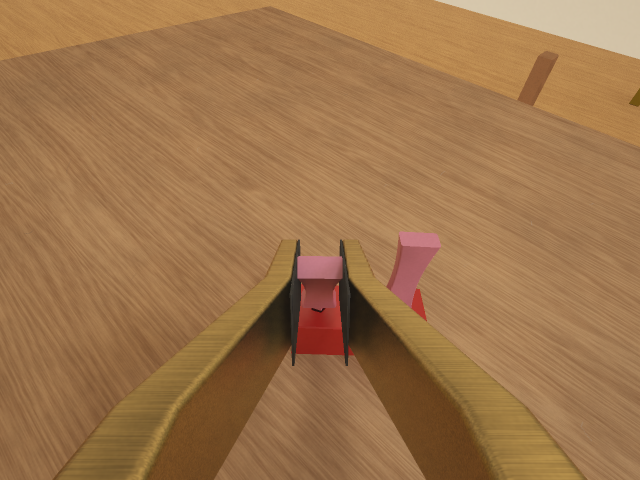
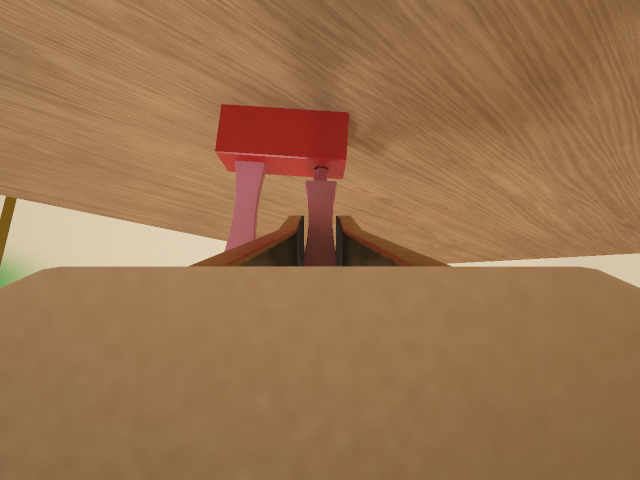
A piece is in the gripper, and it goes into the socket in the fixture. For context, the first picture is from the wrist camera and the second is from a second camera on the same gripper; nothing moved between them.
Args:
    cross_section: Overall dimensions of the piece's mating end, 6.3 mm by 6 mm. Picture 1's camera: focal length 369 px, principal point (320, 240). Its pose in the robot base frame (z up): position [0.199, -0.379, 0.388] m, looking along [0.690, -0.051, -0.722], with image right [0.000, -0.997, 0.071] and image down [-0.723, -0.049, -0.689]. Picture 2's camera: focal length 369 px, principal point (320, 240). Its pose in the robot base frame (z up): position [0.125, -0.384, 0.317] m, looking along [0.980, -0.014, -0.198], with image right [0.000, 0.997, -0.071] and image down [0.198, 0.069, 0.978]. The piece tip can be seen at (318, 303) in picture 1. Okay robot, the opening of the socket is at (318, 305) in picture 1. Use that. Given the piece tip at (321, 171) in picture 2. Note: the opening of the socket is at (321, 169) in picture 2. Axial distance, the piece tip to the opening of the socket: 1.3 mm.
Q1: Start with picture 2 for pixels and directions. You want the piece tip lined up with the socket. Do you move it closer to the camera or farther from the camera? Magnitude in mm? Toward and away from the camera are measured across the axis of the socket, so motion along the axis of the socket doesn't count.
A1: 0.0 mm
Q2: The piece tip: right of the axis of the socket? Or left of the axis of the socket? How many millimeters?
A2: 0.0 mm
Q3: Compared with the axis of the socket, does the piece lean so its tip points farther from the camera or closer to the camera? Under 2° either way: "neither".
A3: Farther
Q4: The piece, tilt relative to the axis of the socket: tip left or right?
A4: Left
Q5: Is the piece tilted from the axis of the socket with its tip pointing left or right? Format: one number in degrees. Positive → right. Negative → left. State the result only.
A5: -3
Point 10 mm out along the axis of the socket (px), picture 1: (320, 292)
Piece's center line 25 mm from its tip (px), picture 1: (319, 290)
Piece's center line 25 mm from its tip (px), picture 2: (320, 213)
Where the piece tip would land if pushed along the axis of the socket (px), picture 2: (321, 169)
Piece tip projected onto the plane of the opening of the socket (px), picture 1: (318, 305)
